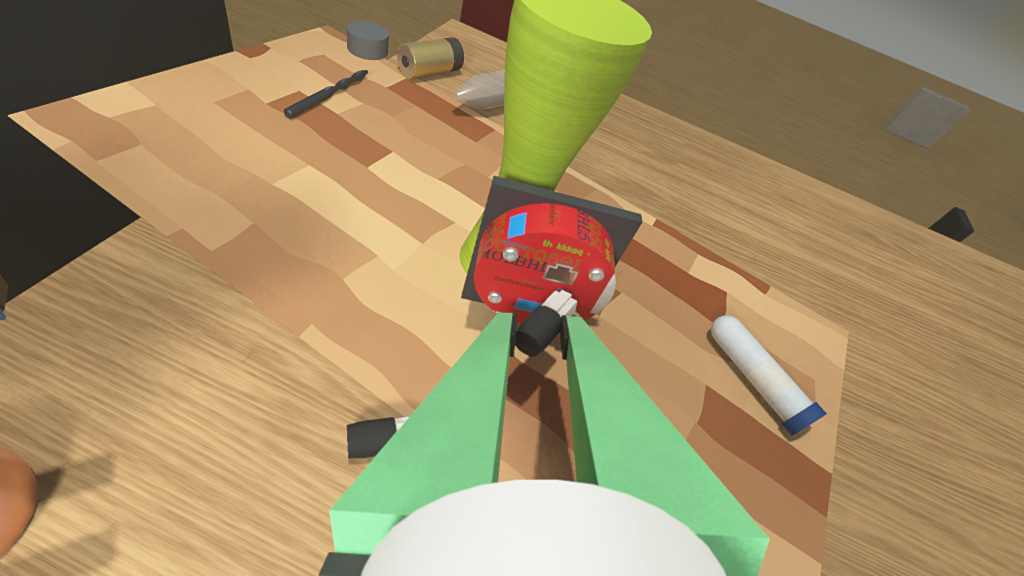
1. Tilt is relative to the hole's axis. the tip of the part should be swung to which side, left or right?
left

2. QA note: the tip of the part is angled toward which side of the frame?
Right

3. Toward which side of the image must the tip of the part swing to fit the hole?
Left

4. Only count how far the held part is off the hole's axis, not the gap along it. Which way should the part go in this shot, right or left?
It should go left.

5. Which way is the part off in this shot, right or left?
It's off to the right.

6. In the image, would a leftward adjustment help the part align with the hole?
Yes

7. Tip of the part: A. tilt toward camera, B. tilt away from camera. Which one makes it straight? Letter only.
A

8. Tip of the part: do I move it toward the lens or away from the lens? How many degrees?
Toward the lens, 11.6°

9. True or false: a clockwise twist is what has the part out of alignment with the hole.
False

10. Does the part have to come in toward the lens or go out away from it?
in

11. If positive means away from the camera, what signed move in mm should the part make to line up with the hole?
-12.4 mm

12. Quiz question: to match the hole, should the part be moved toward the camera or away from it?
Toward it
